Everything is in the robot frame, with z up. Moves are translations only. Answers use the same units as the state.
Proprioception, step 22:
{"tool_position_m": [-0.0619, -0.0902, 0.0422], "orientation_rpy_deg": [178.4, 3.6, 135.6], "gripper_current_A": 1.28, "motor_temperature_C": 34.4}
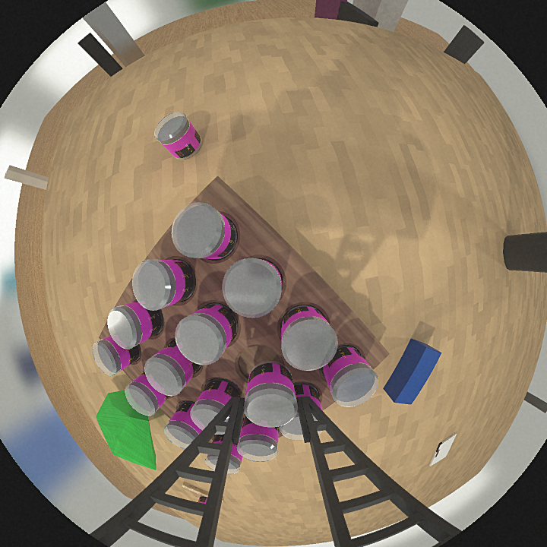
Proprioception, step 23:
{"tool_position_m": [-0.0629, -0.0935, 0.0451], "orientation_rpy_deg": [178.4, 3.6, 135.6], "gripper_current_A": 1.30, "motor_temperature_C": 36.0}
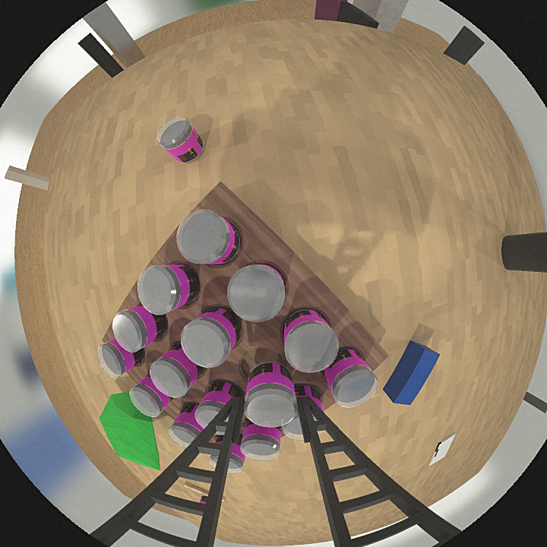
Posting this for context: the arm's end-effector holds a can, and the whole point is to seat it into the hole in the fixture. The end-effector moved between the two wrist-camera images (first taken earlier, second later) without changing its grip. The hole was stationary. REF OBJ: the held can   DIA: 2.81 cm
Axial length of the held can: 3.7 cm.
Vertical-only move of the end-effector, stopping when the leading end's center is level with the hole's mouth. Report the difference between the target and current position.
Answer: [0.0000, 0.0000, -0.0055]
